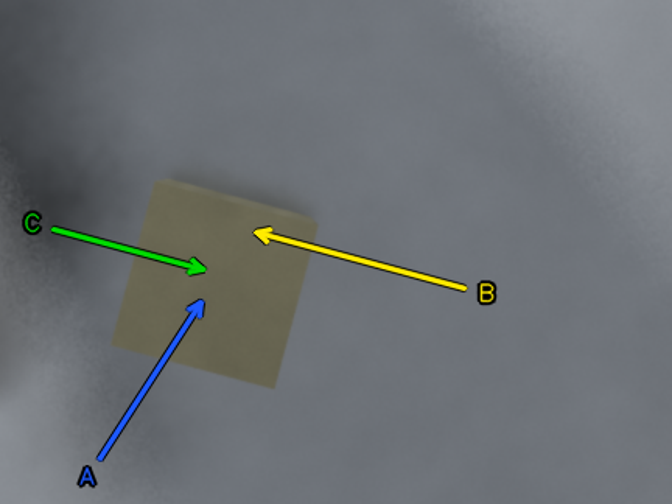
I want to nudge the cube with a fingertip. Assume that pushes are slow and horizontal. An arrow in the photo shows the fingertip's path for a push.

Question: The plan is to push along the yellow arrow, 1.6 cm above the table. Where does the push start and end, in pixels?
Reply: From [464, 288] to [256, 232]

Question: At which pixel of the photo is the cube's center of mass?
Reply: [217, 276]

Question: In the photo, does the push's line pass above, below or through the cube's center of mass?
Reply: Above it

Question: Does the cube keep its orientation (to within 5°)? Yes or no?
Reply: No
